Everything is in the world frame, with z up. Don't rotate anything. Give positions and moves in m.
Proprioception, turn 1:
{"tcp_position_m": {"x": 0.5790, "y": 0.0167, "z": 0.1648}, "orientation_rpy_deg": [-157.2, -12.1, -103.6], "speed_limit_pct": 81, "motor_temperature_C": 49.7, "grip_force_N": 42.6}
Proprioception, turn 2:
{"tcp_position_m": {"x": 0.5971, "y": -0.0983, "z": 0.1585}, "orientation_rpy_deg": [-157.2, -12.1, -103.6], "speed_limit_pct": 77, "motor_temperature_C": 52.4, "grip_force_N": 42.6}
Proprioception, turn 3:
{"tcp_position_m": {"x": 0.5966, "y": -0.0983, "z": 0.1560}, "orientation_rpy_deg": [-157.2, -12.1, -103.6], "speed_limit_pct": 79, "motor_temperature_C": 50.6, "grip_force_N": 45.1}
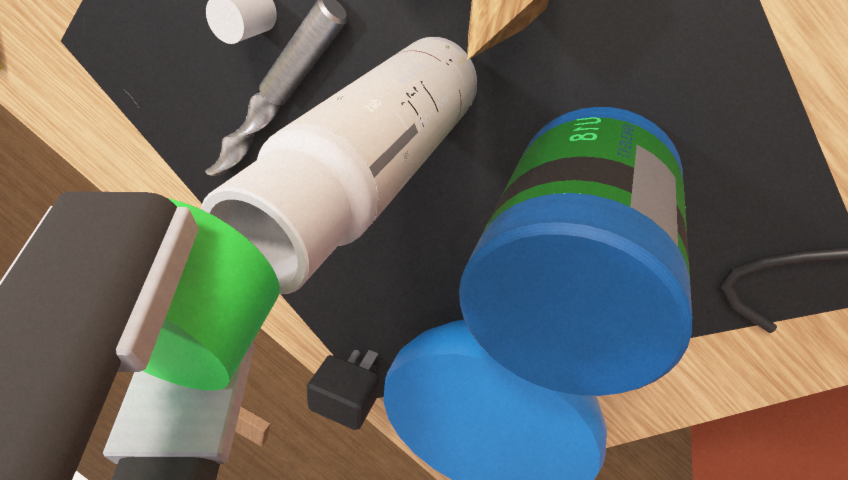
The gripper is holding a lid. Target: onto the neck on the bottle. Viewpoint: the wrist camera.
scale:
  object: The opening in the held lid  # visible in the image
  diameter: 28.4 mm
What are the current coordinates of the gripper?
{"x": 0.5966, "y": -0.0983, "z": 0.1560}

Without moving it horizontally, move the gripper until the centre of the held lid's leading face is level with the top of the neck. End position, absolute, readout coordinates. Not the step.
{"x": 0.5966, "y": -0.0983, "z": 0.1422}

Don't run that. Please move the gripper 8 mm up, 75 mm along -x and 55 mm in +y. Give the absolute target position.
{"x": 0.5216, "y": -0.0433, "z": 0.1640}

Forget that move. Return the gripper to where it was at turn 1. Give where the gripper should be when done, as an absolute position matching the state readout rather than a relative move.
{"x": 0.5790, "y": 0.0167, "z": 0.1648}

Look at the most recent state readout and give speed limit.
79%
